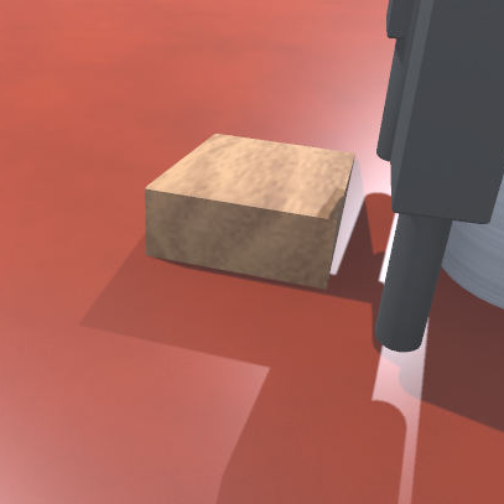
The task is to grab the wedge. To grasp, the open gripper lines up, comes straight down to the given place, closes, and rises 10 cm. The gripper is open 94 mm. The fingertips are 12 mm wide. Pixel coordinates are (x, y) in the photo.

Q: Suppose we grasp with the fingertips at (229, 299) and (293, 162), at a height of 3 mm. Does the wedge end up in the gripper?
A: No.
